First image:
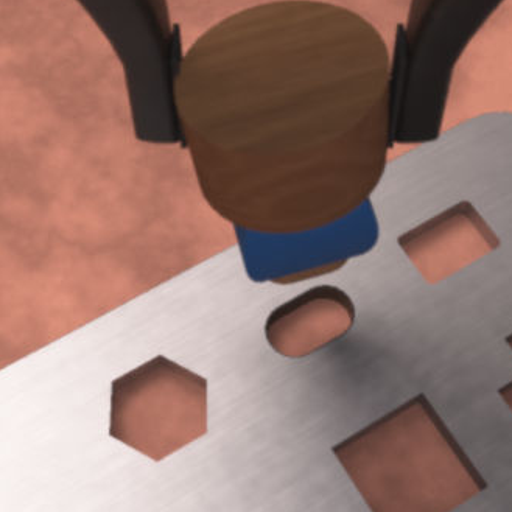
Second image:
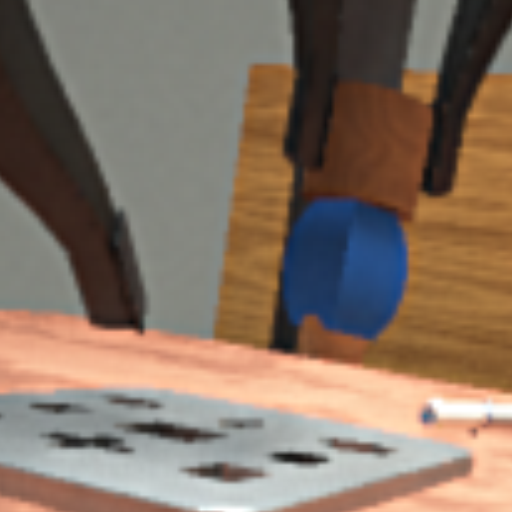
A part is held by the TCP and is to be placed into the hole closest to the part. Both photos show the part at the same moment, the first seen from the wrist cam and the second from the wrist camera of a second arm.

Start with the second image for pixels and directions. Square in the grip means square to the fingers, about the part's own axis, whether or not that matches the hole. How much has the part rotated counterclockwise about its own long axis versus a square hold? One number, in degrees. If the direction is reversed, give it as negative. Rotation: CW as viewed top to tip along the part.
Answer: 15.0
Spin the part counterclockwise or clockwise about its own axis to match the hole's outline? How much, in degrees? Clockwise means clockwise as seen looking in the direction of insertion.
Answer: 16.7 degrees counterclockwise
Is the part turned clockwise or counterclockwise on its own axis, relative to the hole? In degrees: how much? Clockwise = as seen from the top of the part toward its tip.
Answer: 16.7 degrees clockwise
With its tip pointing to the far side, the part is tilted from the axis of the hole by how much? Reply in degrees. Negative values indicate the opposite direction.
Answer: -5.5
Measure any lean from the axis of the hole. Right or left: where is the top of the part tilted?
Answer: right
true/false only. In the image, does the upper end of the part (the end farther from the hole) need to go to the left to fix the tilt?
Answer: true
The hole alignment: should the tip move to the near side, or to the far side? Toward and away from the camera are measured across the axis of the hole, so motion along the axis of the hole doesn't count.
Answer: Far side
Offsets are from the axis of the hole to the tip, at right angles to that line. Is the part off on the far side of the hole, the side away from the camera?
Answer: No
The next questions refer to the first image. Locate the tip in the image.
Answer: (303, 253)
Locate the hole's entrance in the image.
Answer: (310, 320)
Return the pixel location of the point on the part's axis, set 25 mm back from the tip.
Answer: (295, 188)
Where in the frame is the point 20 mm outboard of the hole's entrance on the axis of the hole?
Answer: (315, 273)
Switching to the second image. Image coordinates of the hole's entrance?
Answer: (299, 458)
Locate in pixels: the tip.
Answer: (328, 360)
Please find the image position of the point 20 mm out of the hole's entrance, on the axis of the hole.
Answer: (312, 366)
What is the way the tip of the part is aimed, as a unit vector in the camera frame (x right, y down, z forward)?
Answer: [-0.18, 0.98, -0.05]
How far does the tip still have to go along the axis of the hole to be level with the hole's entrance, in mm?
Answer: 22 mm
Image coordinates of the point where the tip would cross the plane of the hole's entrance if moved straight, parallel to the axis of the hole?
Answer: (314, 461)
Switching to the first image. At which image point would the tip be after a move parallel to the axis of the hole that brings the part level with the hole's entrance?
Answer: (298, 306)
